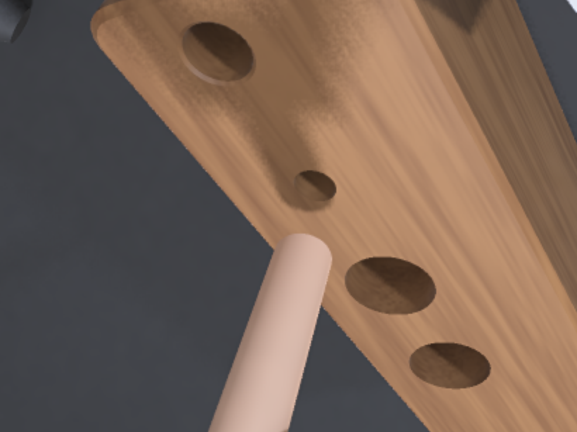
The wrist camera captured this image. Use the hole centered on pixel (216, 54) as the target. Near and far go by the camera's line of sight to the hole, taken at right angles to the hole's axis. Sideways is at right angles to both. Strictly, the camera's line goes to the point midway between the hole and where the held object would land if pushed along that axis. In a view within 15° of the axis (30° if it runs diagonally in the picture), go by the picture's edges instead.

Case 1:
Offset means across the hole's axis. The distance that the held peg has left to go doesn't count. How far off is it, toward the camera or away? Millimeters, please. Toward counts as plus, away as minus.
-23.5 mm

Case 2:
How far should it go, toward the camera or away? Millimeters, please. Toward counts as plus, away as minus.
+23.5 mm

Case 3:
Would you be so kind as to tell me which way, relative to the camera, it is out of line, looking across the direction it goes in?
Away from the camera

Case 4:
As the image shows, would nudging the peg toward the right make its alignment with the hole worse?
Yes

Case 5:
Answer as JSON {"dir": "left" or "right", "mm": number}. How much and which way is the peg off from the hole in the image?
{"dir": "right", "mm": 23.1}

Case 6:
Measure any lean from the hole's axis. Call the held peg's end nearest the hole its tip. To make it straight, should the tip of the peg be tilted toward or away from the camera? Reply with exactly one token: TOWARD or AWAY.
TOWARD

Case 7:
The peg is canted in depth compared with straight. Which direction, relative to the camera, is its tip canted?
Away from the camera

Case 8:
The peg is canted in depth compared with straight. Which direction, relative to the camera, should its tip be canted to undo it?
Toward the camera
